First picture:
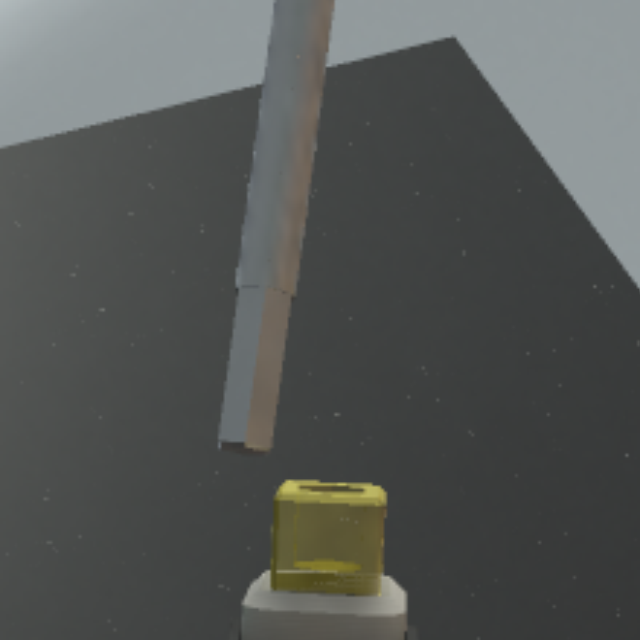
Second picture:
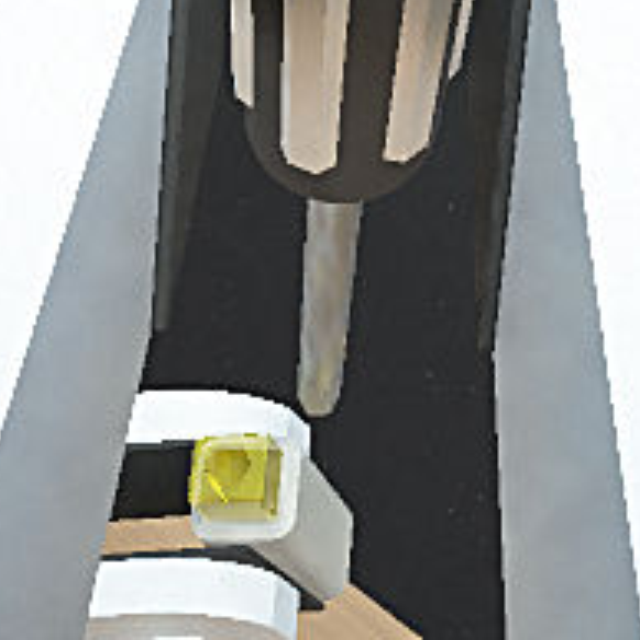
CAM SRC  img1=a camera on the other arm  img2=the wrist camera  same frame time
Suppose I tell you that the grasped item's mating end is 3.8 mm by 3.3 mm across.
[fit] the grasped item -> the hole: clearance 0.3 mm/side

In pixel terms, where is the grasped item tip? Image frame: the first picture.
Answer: [243, 450]

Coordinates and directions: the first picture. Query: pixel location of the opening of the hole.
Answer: [331, 488]

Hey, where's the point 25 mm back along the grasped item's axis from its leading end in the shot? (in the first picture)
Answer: [296, 64]

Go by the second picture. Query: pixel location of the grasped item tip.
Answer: [318, 396]

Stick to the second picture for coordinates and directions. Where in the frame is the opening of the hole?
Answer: [227, 465]

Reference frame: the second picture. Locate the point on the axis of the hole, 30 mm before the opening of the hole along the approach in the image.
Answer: [126, 349]

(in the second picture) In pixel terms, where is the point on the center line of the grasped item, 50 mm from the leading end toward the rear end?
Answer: [333, 222]

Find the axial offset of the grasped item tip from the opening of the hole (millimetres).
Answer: 1.1 mm

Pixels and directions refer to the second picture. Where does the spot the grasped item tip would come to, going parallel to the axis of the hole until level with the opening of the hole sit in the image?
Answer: [321, 400]

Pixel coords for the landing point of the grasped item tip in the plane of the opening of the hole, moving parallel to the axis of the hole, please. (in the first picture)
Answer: [243, 468]

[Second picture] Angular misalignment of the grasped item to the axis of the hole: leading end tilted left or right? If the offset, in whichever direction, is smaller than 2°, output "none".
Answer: left

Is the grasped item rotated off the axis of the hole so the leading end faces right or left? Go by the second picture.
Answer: left

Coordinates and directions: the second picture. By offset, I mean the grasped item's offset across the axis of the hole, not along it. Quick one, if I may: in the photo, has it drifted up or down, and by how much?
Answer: Up, 5.4 mm

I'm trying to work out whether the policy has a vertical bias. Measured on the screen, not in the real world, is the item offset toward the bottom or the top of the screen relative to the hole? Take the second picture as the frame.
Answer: Top

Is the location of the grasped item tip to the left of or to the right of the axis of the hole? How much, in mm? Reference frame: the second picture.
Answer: right, 8.3 mm

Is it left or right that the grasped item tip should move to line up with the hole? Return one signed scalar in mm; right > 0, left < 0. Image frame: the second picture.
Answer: -8.3

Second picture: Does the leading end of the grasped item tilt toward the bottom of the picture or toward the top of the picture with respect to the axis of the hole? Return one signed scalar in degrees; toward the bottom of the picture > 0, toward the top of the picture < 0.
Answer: -5

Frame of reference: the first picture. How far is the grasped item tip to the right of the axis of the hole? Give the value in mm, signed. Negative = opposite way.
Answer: -5.3

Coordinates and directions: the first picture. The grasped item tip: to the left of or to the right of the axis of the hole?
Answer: left
